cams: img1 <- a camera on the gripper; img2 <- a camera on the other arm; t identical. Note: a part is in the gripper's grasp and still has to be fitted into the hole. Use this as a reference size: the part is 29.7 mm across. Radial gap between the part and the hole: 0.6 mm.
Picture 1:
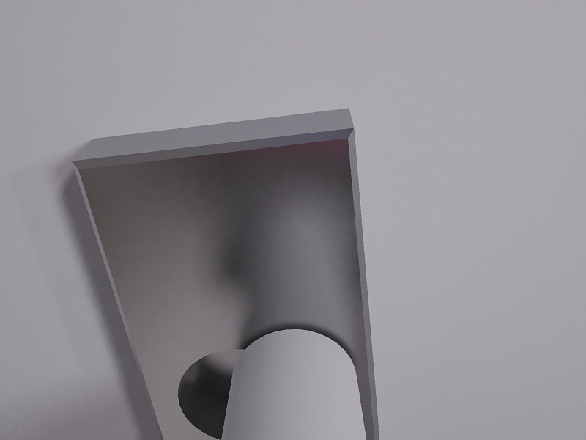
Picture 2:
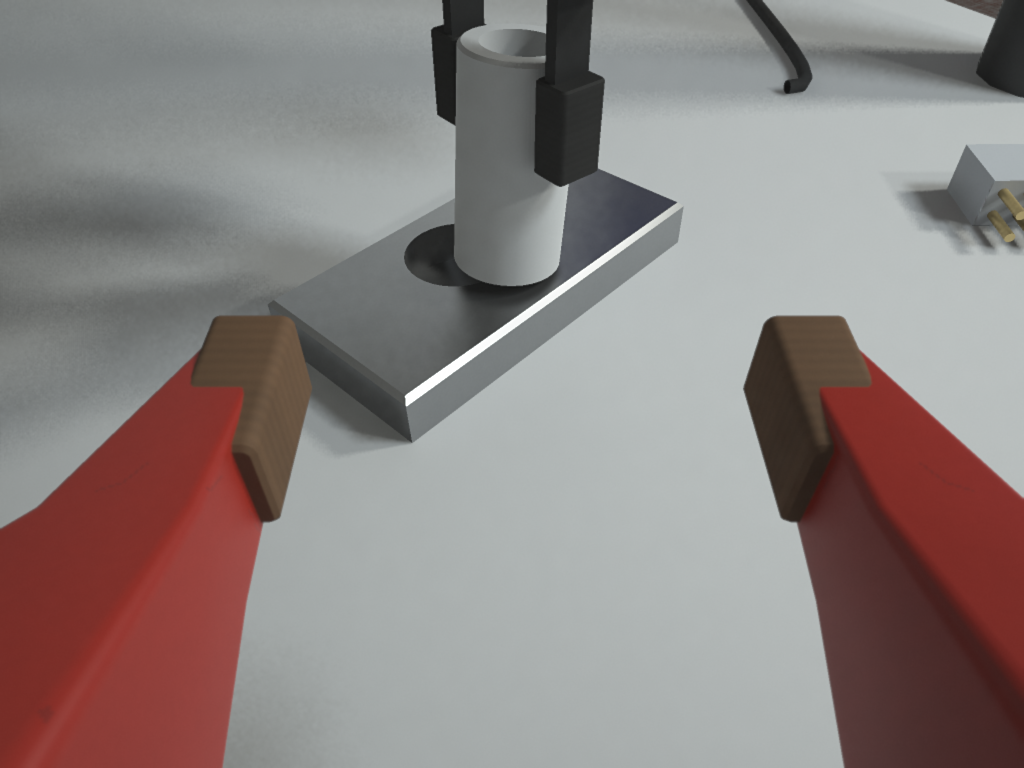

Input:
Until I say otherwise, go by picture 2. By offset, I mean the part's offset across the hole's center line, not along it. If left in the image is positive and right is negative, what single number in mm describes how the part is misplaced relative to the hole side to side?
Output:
-14 mm
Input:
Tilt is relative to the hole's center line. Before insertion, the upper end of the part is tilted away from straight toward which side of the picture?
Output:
Right
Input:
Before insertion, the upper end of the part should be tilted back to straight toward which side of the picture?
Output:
Left
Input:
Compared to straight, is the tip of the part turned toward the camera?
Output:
Yes
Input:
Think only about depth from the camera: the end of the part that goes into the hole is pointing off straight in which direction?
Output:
Toward the camera
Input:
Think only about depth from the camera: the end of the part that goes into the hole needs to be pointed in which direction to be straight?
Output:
Away from the camera
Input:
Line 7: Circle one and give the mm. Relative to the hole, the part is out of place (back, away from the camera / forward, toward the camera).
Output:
Forward, toward the camera, 6 mm
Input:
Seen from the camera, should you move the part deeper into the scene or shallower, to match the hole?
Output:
Deeper
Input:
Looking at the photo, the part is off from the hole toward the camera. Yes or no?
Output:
Yes
